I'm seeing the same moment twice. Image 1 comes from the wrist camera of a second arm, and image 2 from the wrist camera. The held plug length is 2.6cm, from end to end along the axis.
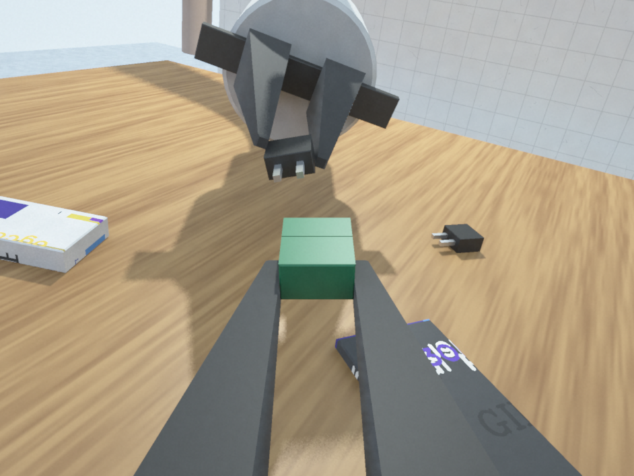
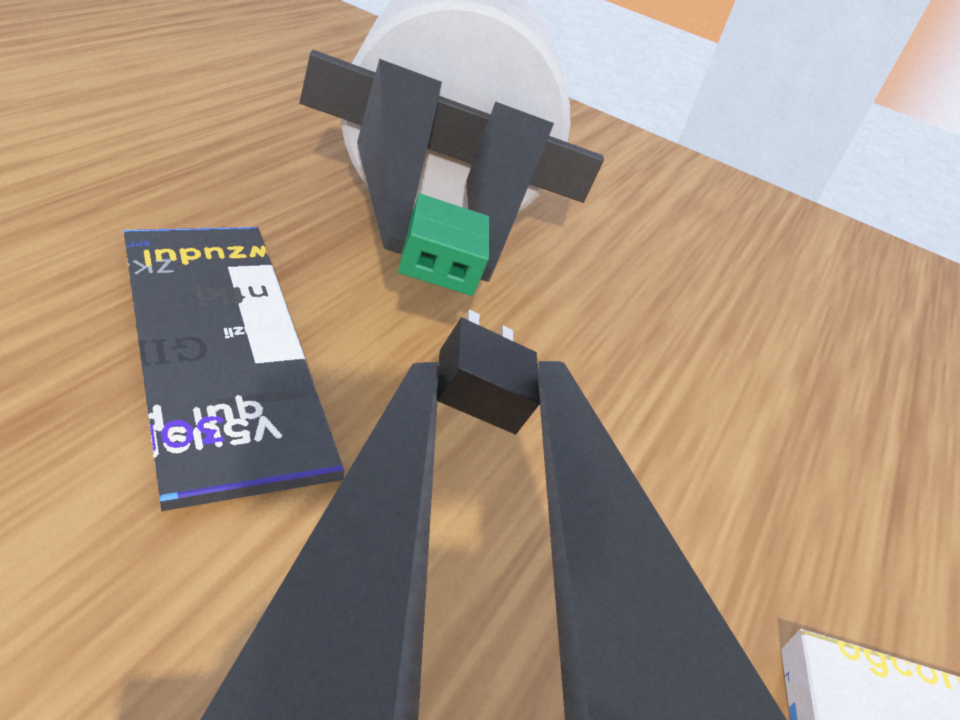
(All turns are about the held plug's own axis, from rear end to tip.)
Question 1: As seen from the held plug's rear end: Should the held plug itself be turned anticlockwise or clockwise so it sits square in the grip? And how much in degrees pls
anticlockwise, 30°

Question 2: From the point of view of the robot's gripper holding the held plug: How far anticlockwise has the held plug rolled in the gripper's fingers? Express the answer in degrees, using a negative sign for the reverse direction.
-30

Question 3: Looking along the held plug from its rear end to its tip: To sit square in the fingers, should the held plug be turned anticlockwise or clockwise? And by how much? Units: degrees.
anticlockwise, 30°

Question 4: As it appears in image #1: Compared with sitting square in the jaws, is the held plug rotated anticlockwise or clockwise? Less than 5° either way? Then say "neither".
anticlockwise
